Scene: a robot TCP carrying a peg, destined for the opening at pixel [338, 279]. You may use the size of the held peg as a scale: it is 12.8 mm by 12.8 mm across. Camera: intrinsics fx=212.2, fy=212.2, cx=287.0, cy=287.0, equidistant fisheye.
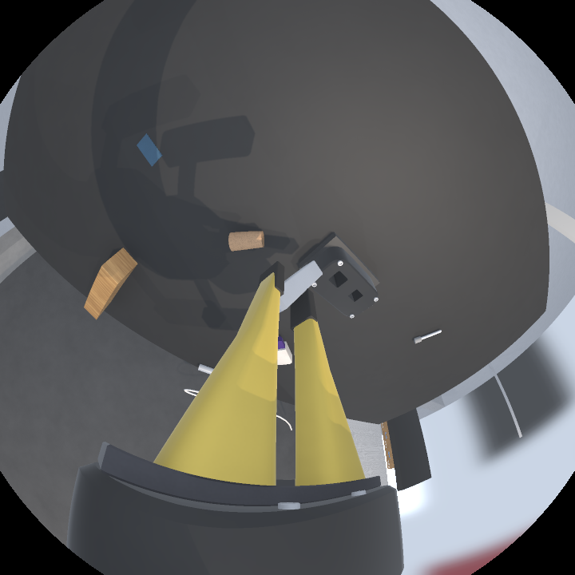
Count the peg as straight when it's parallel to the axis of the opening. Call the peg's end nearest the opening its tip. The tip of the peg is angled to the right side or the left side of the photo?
It is angled to the right side.

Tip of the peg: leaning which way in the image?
Right

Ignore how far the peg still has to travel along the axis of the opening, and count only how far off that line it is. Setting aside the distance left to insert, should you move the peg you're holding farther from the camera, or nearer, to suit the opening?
Farther

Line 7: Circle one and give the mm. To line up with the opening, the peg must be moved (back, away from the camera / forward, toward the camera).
Back, away from the camera, 20.6 mm

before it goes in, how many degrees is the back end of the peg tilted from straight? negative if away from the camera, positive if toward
+15.7°

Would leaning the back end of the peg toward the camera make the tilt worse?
Yes

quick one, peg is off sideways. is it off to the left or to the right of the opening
to the left

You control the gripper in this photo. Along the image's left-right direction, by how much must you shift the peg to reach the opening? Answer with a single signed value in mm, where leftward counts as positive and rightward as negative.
-19.2 mm

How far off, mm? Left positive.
19.2 mm
